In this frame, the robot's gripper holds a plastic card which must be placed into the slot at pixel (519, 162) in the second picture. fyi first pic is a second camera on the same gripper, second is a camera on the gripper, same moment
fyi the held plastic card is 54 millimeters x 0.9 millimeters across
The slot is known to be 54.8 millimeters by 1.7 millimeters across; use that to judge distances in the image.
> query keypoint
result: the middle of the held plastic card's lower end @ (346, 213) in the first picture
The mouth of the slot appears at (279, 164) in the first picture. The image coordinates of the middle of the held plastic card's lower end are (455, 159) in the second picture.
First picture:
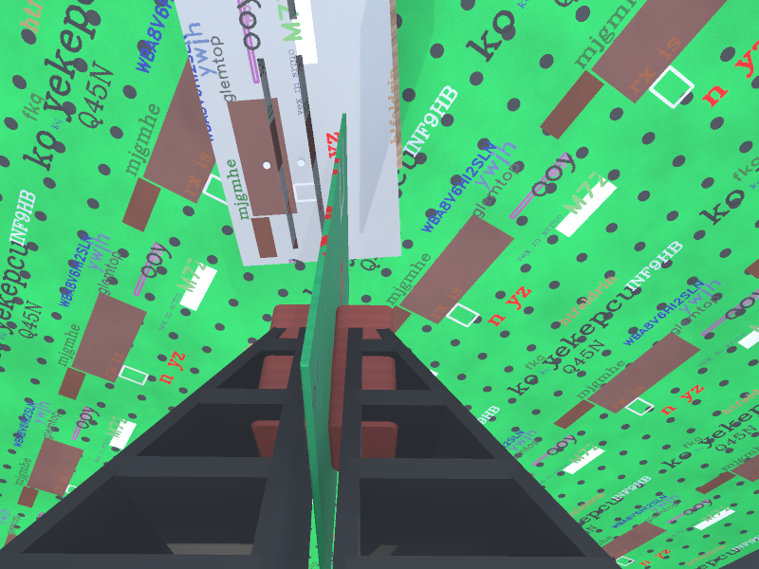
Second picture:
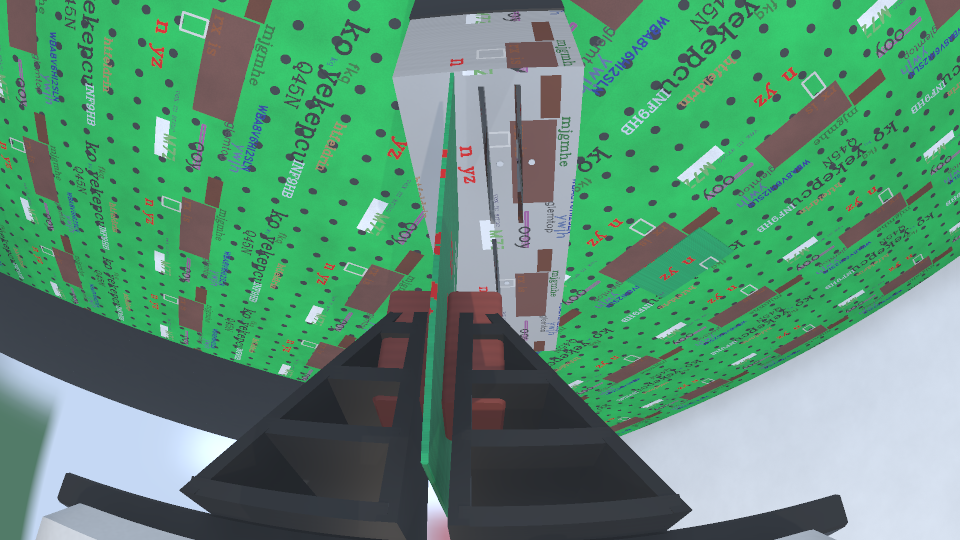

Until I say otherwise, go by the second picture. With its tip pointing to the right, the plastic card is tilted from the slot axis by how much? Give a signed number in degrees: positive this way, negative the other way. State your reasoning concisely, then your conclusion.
Tip at (455, 159)
50 mm back along its center line: (446, 319)
If it were straight, that would be at (445, 320)
The difference has a component of 0.9 px to the right
At about 4.91 px/mm, that's 0.9 / 4.91 = 0.2 mm
Its tail end leans asin(0.2 / 50) = 0° that way
Final answer: 0

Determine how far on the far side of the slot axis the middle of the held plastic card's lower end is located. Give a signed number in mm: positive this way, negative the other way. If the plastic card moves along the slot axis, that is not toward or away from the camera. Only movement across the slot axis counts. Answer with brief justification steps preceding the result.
The second picture: tip at (455, 159), slot at (519, 162)
The first picture: tip at (346, 213), slot at (279, 164)
Let g be the gap along the axis, d the offset away from the second picture's camera, and s the offset to the right in the second picture
s ≈ -18.4 mm
In the second picture it looks -2.4 mm out along the axis: 0.65 g + 0.76 d + 0.08 s = -2.4
In the first picture it looks 4.9 mm out along the axis: 0.4 g - 0.81 d + 0.42 s = 4.9
Solving: g = 10.7 mm, d = -10.3 mm
Final answer: -10.3

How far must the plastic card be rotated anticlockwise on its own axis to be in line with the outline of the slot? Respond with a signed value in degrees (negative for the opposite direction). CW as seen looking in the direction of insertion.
5

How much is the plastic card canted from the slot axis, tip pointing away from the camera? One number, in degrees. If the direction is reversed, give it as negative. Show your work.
If it were straight, the plastic card would be seen about 40° from end-on
It's seen about 40° from end-on
Its tail end leans 40 - 40 = 0°
Final answer: 0
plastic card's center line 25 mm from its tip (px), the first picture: (341, 263)
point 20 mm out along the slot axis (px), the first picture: (267, 194)
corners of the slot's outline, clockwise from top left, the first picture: (257, 61), (264, 60), (298, 246), (292, 247)
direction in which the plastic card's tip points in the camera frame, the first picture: [0.00, -0.57, 0.82]
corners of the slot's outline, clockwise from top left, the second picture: (514, 86), (520, 86), (523, 221), (518, 221)
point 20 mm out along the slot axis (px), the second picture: (523, 209)
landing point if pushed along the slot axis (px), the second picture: (456, 135)
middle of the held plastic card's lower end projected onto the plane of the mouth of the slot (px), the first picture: (347, 197)
